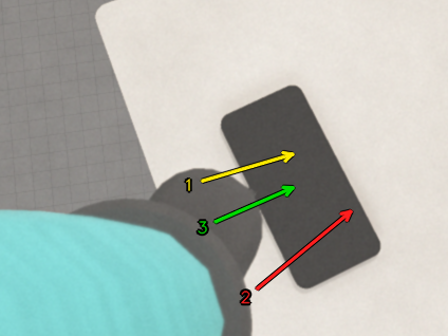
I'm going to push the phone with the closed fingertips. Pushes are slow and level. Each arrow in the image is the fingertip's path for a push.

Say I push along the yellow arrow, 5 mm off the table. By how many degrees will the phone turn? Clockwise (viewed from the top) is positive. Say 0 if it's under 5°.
32
